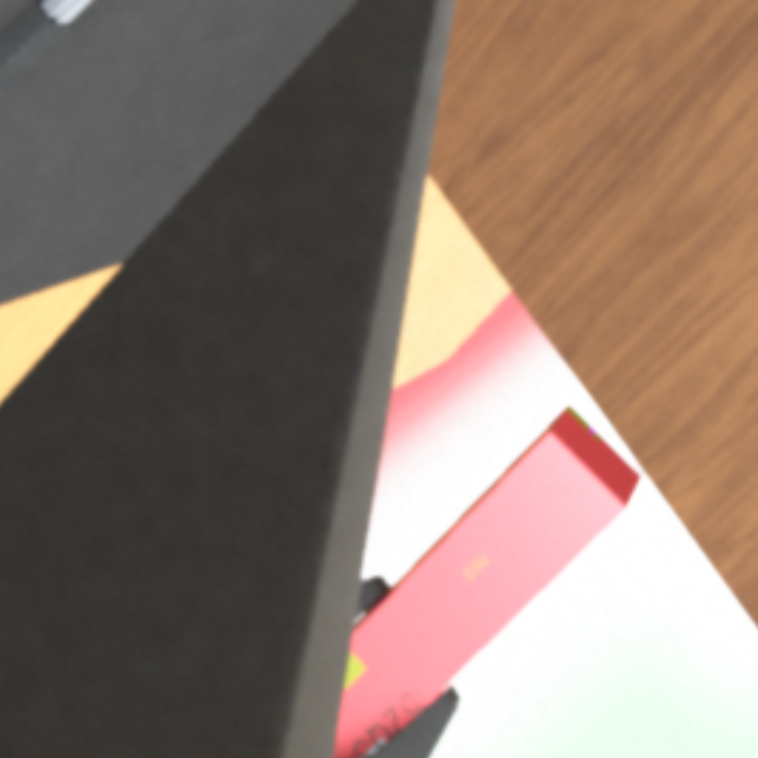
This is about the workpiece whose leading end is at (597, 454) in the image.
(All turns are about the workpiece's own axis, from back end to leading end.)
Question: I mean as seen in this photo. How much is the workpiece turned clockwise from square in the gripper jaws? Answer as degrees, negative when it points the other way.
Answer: -15
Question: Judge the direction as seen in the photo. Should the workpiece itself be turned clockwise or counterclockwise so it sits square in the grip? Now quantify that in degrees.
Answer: Clockwise, 15 degrees
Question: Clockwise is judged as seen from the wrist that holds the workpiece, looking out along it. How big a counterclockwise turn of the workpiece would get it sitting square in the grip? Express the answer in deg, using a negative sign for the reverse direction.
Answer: 15
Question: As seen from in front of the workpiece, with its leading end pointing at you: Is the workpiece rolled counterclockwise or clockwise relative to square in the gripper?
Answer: Counterclockwise
